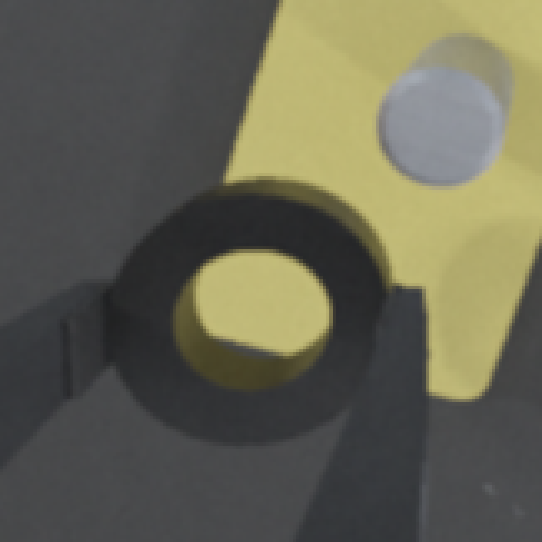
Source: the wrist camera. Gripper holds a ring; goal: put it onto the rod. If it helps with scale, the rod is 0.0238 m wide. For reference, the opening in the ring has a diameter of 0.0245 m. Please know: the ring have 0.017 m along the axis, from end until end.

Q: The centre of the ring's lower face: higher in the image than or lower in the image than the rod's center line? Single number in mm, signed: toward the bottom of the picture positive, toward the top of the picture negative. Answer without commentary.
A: 29.2
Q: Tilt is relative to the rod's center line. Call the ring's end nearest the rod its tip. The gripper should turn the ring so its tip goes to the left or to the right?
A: So the tip goes to the right.
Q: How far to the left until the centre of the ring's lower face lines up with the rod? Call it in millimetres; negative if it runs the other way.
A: -32.3
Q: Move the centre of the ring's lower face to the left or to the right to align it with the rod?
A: Right
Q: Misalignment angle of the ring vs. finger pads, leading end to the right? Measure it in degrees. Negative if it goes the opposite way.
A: -6
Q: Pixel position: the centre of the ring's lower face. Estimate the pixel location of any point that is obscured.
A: (268, 294)
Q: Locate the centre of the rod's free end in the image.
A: (439, 130)
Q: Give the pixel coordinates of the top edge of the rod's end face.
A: (436, 79)
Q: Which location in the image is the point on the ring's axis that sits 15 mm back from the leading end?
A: (255, 317)
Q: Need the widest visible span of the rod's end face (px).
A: 108 px
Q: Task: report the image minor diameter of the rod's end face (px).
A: 101 px
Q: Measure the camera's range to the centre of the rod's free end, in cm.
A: 21.2 cm
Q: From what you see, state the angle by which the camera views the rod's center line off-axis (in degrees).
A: 14°
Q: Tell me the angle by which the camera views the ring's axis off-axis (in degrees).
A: 17°
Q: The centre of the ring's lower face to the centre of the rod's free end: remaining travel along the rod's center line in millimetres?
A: Unclear when looking along the axis: roughly 0 to 13 mm. A side view would help.
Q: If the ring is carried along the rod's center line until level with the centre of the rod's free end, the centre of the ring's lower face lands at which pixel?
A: (274, 285)
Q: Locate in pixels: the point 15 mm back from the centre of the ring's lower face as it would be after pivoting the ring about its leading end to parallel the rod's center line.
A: (245, 325)
